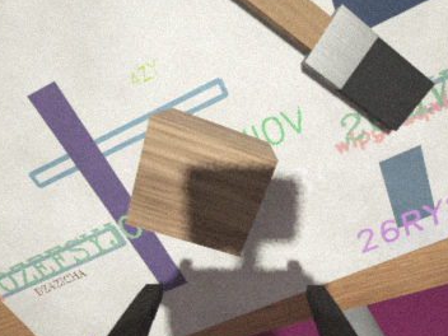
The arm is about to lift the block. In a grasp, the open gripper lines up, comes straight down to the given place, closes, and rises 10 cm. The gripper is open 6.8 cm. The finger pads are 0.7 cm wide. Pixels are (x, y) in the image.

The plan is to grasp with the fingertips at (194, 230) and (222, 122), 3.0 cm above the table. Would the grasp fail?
No
